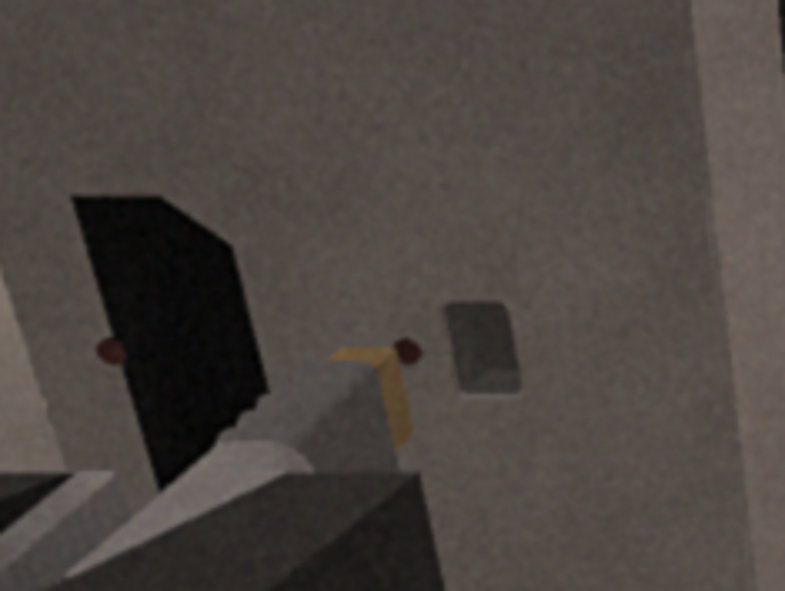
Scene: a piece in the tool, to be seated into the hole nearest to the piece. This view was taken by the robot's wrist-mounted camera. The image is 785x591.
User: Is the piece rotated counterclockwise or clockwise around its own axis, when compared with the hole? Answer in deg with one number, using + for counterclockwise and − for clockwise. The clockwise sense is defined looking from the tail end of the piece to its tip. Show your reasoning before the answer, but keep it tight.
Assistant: Across its tip, its midline runs from (368, 346) to (388, 432)
Matched to the hole, that would run from (368, 346) to (388, 432)
So it's rolled about 0°
=> 0
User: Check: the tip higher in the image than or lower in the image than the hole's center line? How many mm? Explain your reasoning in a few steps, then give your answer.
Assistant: Tip at (378, 390), hole at (482, 350)
Gap along the axis ≈ 11.4 mm
Pushed straight in, it lands at (433, 333)
Its miss has a component of 18.3 px up in the image
Scale that way ≈ 13.24 px/mm
Offset = 18.3 / 13.24 = 1.4 mm
=> higher, 1.4 mm
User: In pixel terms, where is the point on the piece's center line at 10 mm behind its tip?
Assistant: (321, 448)
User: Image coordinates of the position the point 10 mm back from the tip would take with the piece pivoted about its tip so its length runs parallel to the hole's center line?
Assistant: (321, 448)
